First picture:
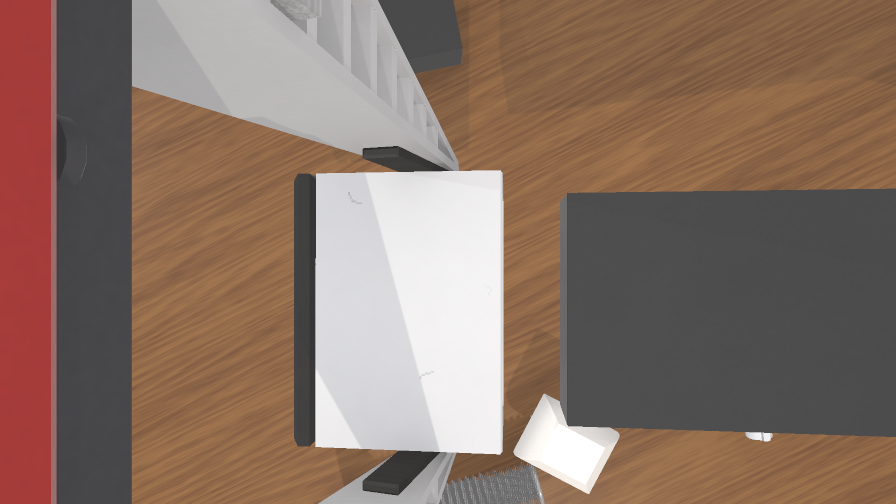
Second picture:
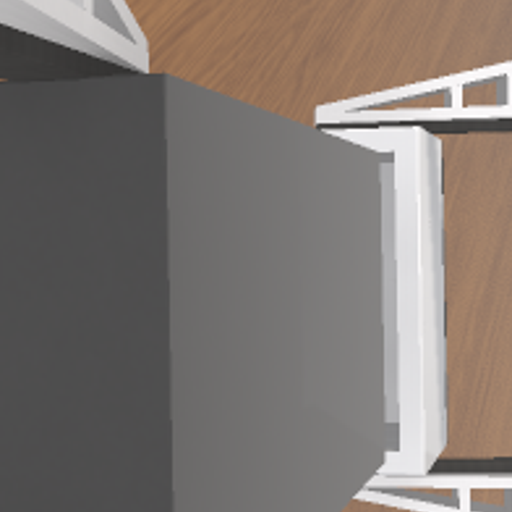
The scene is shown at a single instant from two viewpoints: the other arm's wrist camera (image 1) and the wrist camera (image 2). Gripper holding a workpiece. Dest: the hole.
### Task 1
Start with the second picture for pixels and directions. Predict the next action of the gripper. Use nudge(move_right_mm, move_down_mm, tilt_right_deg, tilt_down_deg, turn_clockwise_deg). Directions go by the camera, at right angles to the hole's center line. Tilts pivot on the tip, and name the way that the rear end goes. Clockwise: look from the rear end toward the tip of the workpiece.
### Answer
nudge(0.0, -0.3, 0, 0, 0)

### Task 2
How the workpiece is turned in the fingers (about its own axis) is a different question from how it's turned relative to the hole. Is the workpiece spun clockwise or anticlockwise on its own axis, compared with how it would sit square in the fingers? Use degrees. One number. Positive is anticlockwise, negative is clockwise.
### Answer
0
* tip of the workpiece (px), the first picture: [563, 306]
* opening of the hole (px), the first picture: [503, 306]
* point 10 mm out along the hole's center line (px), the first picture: [548, 307]
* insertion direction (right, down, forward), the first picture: [-0.99, 0.00, 0.12]
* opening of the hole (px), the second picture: [341, 301]
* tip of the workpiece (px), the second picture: [328, 307]
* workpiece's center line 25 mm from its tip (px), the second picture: [298, 315]
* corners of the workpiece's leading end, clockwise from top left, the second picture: [271, 156], [380, 152], [386, 461], [277, 458]
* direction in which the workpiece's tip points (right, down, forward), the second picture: [0.29, -0.01, 0.96]
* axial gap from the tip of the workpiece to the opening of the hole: 13 mm
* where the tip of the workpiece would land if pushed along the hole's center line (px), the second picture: [341, 303]
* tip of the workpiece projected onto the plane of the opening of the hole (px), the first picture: [503, 305]
